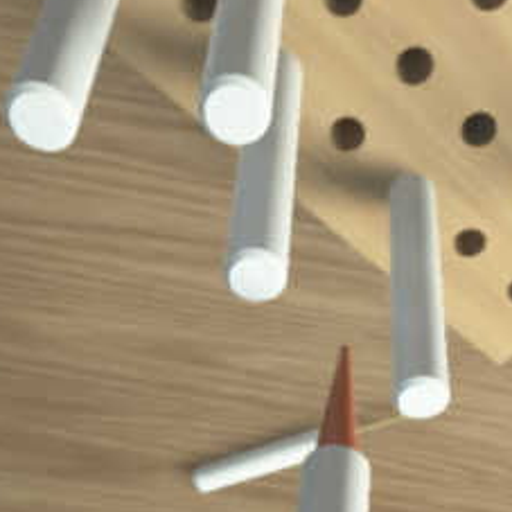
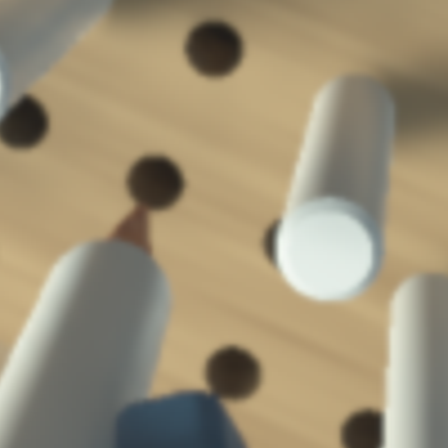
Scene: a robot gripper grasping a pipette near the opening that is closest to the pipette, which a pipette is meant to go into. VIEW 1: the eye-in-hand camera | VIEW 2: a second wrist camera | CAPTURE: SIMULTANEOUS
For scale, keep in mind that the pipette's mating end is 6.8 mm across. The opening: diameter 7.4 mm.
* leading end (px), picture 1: (345, 347)
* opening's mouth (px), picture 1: (347, 134)
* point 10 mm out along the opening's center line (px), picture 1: (346, 162)
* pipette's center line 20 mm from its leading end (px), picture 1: (337, 437)
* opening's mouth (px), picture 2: (214, 49)
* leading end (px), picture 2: (141, 211)
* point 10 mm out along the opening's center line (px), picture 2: (205, 63)
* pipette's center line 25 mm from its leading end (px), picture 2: (110, 295)
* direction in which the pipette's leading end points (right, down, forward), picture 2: [0.14, -0.18, 0.97]
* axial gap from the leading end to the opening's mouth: 67 mm
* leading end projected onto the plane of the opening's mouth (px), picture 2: (218, 72)
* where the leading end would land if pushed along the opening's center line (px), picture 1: (349, 120)

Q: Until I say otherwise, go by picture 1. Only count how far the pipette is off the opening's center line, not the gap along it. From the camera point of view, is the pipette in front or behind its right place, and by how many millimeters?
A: In front, 3 mm

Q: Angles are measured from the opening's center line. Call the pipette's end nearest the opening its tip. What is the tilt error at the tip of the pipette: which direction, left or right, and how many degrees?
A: Right, 2°

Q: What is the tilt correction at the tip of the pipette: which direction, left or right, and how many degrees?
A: Left, 2°
